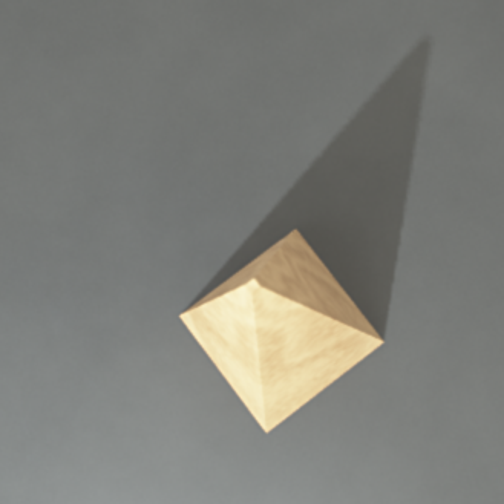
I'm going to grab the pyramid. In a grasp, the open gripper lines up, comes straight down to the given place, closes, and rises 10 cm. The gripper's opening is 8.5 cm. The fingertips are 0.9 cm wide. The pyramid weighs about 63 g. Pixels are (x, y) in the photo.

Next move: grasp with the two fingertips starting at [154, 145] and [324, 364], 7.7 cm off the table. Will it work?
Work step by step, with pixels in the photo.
Way in: clear.
The fingers overlap it by 2.4 cm from their tips.
Width at the pads: 1.6 cm
Once gripped, the pads press on it about 15° from head-on.
Weight: about 63 g
Center of mass: [275, 319], 0.3 cm horizontally from the middle of where it's gripped
The pads can hold that.
Answer: Yes
